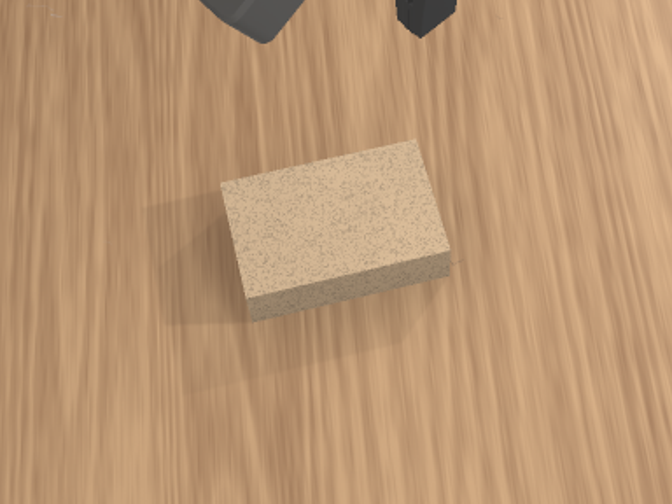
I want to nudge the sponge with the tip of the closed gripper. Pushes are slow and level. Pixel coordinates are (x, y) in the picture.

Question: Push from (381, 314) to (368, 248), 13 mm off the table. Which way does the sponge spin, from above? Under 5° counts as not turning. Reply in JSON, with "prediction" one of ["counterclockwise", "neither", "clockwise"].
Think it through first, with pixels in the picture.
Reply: In the picture, it goes mostly up.
The center of mass is at (335, 229).
The push's line passes right of the center of mass.
Pushing up, right of the center of mass, turns it counterclockwise.
Answer: {"prediction": "counterclockwise"}
